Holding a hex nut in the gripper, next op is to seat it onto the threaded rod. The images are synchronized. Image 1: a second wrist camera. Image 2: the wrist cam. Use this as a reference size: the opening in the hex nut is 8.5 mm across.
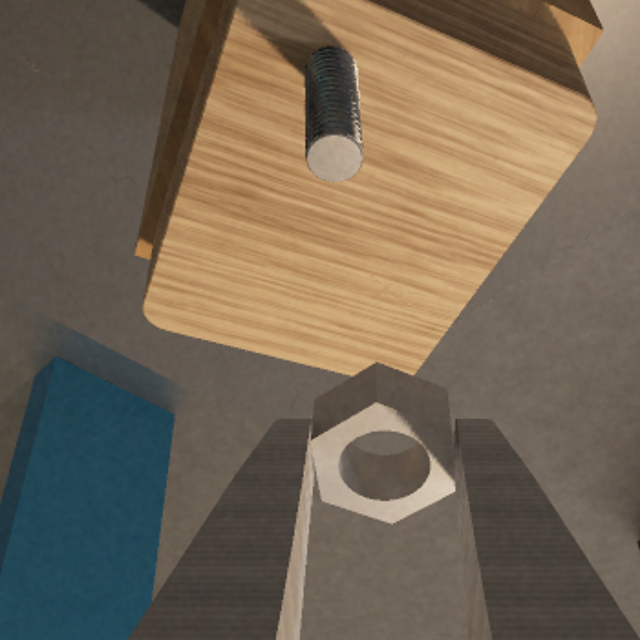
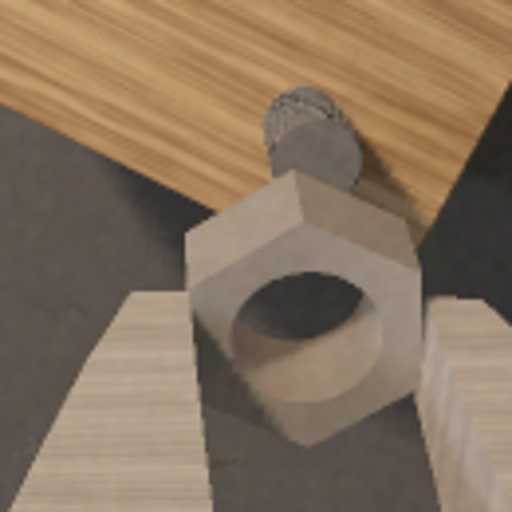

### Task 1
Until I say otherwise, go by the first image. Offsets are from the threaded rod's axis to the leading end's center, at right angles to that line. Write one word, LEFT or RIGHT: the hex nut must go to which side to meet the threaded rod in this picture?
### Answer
LEFT
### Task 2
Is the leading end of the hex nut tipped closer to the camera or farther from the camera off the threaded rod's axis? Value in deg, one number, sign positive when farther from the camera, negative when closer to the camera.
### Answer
16
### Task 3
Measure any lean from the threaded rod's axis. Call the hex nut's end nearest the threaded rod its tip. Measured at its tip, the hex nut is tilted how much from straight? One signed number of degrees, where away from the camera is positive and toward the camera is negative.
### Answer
+16°
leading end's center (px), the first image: x=384, y=422
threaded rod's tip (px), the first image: x=334, y=159
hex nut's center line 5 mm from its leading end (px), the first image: x=384, y=454
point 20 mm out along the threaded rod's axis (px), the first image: x=338, y=260
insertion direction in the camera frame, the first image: [-0.06, -0.79, 0.61]
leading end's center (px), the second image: x=295, y=279
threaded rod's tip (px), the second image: x=317, y=162
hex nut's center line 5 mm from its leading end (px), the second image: x=303, y=322
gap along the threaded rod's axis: 44 mm
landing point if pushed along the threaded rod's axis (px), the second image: x=270, y=161
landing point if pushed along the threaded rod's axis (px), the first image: x=363, y=158
